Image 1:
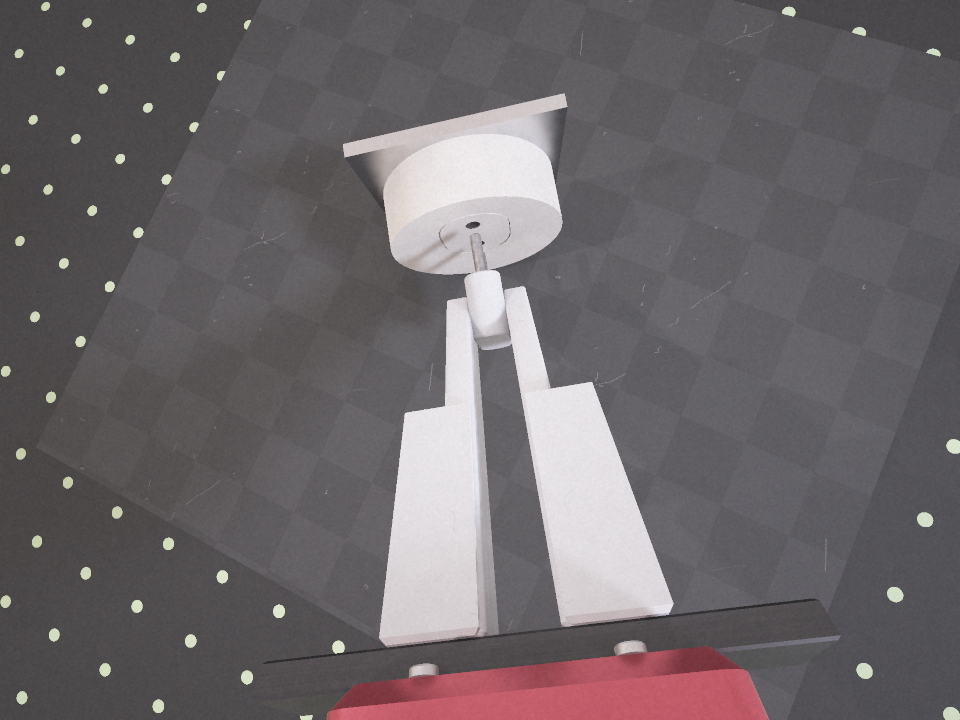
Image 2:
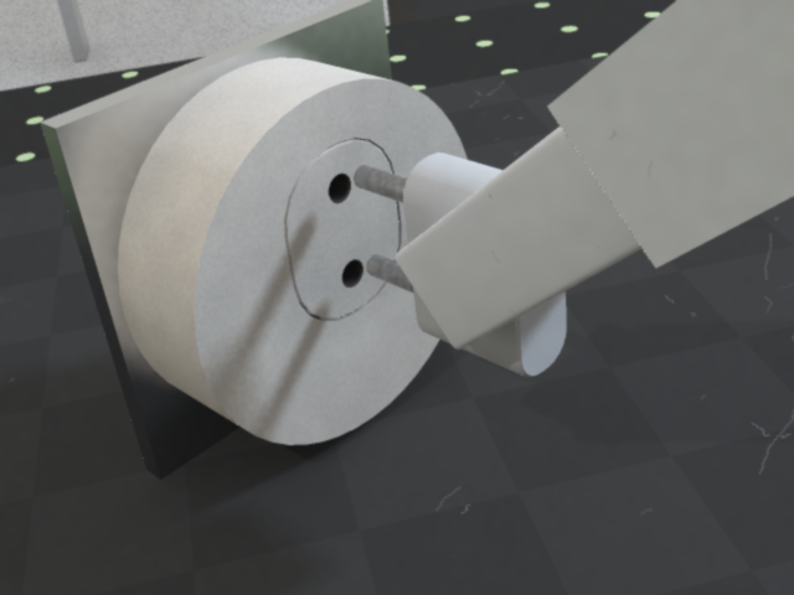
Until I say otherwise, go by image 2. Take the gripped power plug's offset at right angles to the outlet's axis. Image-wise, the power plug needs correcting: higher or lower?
Lower
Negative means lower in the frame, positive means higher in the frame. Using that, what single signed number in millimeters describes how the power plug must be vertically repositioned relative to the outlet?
-3.4 mm
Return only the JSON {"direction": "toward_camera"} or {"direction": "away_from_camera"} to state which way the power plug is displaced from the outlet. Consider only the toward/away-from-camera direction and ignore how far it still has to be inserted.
{"direction": "toward_camera"}
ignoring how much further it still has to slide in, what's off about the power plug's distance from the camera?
it's too close
